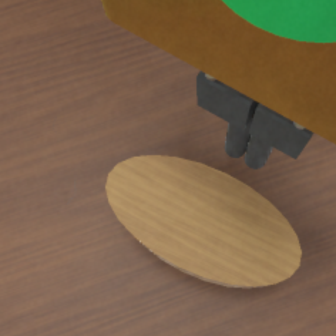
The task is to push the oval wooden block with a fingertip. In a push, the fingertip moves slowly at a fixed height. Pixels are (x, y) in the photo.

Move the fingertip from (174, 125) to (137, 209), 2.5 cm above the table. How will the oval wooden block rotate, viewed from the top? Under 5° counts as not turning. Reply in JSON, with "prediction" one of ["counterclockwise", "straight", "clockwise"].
{"prediction": "counterclockwise"}
